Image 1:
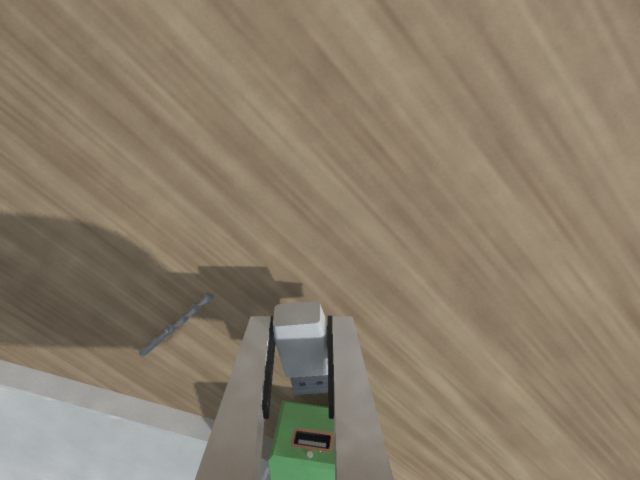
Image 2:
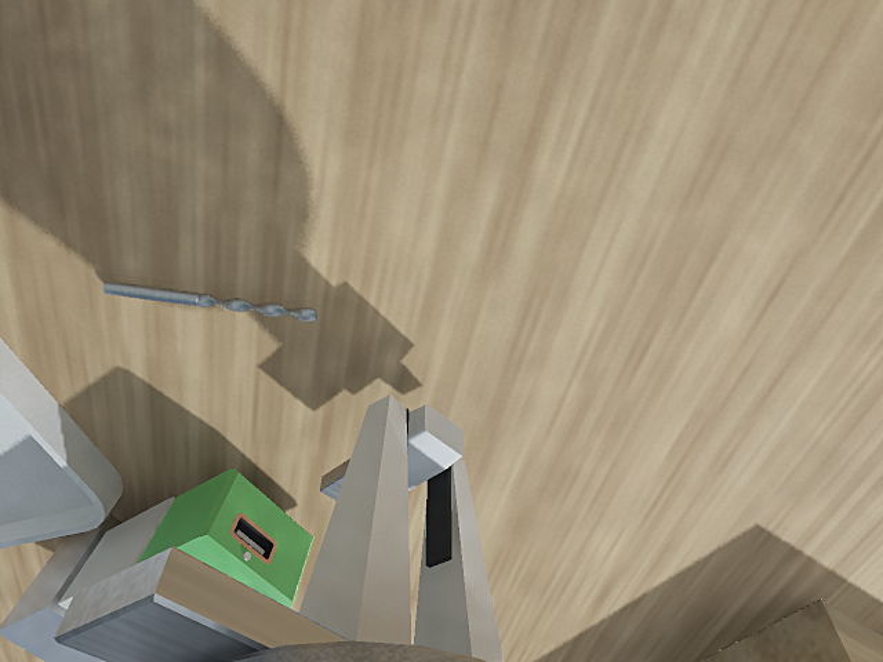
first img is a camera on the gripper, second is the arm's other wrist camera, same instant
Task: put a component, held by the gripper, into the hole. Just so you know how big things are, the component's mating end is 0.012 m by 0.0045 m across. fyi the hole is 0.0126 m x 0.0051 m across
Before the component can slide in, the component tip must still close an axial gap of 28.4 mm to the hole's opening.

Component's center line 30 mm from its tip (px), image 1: (299, 325)
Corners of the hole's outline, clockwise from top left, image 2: (240, 516), (274, 544), (267, 560), (233, 532)
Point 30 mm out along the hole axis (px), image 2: (341, 499)
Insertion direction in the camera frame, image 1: [0.00, 0.77, 0.64]
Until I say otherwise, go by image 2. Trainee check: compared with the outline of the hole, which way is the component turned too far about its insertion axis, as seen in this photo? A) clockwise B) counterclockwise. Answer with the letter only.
B
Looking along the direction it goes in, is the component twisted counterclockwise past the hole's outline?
Yes.
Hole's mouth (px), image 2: (254, 538)
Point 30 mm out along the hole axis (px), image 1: (311, 391)
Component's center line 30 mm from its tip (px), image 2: (428, 439)
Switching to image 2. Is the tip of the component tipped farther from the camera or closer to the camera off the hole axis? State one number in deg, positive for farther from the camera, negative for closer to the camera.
4.6
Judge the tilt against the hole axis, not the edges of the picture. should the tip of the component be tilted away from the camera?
no
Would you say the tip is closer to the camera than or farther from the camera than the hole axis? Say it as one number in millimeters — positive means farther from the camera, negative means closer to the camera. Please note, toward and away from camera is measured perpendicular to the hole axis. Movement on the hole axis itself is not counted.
2.1
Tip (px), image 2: (339, 494)
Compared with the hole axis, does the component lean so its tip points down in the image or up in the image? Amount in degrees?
Down, 5.3°
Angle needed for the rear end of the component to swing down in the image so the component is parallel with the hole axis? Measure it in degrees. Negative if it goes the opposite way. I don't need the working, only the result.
5.3
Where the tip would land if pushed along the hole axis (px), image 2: (258, 531)
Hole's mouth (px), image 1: (312, 439)
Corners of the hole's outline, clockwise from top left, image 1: (296, 430), (331, 435), (329, 449), (293, 444)
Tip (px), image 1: (313, 387)
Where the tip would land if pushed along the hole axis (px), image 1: (314, 433)
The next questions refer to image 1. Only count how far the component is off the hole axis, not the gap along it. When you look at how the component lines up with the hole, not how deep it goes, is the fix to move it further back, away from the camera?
No
